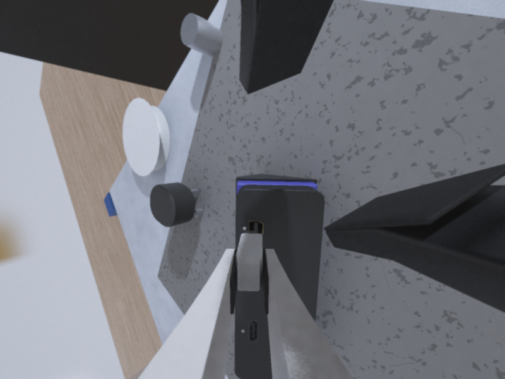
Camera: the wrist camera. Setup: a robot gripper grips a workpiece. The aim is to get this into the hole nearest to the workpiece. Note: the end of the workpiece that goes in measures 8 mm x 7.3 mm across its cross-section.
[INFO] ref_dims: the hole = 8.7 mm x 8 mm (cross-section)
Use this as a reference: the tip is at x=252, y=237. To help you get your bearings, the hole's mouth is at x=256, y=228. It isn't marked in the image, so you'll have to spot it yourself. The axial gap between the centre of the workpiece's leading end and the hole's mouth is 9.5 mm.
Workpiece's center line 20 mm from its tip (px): x=250, y=253
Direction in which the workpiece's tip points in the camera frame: [0.03, -0.14, 0.99]
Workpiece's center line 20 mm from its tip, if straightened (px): x=252, y=254

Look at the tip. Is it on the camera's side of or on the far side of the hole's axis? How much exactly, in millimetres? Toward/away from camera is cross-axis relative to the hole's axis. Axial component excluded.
2 mm to the far side

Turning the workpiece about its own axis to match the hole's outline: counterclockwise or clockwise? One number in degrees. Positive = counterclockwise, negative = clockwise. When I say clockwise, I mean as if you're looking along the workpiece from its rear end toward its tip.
-1.2

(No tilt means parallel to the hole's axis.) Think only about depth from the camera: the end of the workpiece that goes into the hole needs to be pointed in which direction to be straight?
Toward the camera

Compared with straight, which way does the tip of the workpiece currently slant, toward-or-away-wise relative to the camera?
Away from the camera

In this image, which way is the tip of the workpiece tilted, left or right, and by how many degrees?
Right, 1.9 degrees

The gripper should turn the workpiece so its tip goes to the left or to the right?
So the tip goes to the left.

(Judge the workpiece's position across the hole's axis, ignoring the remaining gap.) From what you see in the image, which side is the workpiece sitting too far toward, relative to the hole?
The left
